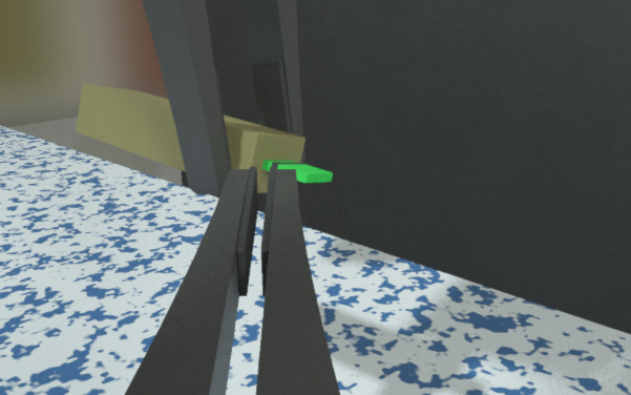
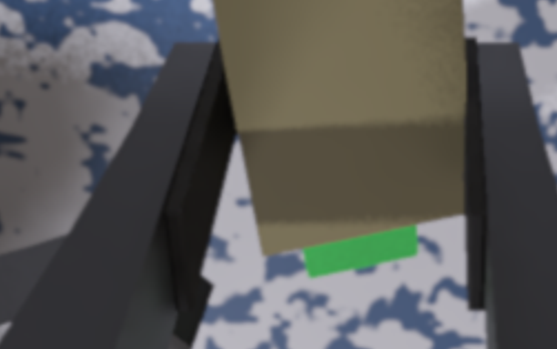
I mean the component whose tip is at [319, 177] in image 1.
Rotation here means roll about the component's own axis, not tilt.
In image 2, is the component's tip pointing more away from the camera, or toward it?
Away

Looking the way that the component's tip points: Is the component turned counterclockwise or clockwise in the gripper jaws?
Counterclockwise
